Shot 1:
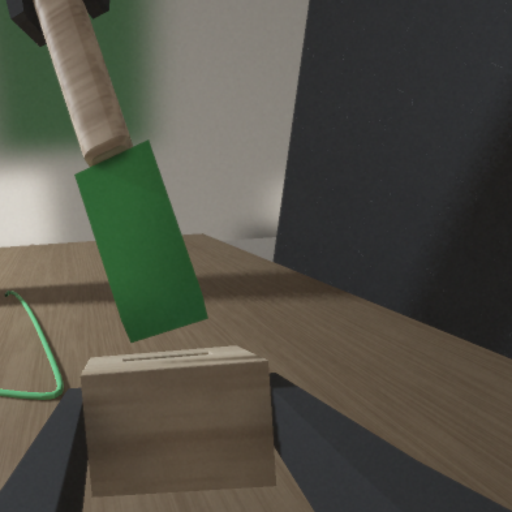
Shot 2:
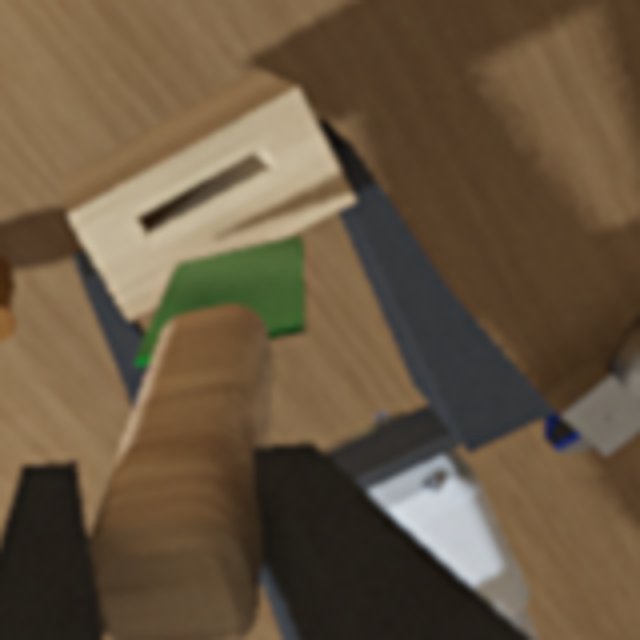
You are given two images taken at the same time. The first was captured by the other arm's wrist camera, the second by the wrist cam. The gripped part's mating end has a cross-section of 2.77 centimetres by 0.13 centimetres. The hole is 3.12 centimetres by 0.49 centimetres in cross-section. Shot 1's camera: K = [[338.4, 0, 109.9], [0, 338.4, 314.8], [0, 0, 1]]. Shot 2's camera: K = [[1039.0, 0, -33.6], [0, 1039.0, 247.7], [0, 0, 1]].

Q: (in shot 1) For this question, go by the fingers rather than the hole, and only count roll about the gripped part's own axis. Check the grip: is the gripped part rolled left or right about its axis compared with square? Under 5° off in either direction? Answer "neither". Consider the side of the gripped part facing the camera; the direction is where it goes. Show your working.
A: Across its tip, its midline runs from x=132, y=342 to x=207, y=319
Square in the fingers, that would run from x=134, y=342 to x=206, y=319
So it's rolled about 12° right
=> right
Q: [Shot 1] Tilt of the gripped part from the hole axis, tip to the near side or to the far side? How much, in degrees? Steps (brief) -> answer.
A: If it were straight, the gripped part would be seen about 83° from end-on
It's seen about 90° from end-on
Its rear end leans 90 - 83 = 7° to the far side, so its tip points to the near side
=> 7° to the near side
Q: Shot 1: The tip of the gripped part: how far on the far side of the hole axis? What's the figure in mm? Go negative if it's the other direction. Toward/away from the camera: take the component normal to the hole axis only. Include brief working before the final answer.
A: Shot 1: tip at x=168, y=331, hole at x=166, y=356
Shot 2: tip at x=238, y=249, hole at x=204, y=192
Let g be the gap along the axis, d the offset away from shot 1's camera, and s the offset to the right in shot 1
s ≈ 1.4 mm
In shot 1 it looks 8.0 mm out along the axis: 0.98 g + 0.19 d = 8.0
In shot 2 it looks 14.2 mm out along the axis: 0.28 g - 0.92 d + 0.28 s = 14.2
Solving: g = 10.5 mm, d = -11.8 mm
=> -11.8
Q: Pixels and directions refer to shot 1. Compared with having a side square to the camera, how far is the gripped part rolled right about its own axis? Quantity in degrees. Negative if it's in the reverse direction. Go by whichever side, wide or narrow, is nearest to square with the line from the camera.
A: -6
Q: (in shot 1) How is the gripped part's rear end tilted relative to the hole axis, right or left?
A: left
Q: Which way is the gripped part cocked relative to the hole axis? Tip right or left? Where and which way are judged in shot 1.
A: right
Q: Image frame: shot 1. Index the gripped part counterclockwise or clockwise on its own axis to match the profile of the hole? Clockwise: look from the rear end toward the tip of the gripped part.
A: counterclockwise
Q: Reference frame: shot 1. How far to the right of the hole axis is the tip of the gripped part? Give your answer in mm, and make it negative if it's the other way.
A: +1.4
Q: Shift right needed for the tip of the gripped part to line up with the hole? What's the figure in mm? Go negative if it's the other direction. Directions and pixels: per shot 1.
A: -1.4
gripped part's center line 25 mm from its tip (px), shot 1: x=144, y=259
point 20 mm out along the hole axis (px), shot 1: x=162, y=301
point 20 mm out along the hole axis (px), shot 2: x=222, y=213
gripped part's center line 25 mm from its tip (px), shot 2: x=231, y=281
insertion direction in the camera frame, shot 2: [0.04, -0.27, 0.96]
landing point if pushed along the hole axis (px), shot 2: x=228, y=236
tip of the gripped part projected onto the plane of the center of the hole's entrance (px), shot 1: x=171, y=362
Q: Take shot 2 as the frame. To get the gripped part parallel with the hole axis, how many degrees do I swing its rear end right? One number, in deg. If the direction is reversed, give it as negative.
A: +15
